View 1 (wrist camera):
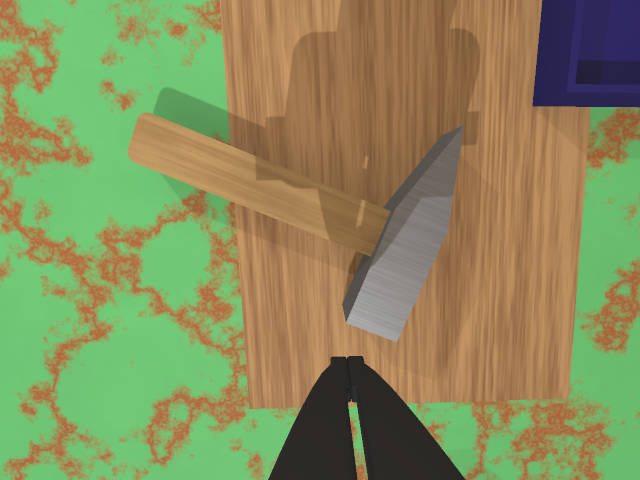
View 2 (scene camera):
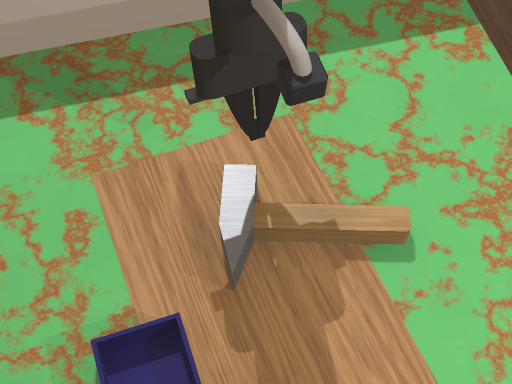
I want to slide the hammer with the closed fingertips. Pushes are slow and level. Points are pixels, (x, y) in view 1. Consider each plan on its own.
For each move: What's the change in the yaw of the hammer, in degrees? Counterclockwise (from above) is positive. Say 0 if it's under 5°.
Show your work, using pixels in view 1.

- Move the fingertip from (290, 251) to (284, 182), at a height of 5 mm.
Center of mass: (389, 244)
Looking along the push, its line passes 59 mm left of the center of mass.
Pushing on the left turns it clockwise.
Answer: -21

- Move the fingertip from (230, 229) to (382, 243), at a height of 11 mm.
Center of mass: (389, 244)
The line of the push goes through the center of mass.
The fingertip meets that side 73° from head-on, so it slides along it, and the force ends up left of the center of mass.
That turns it clockwise.
Answer: -8
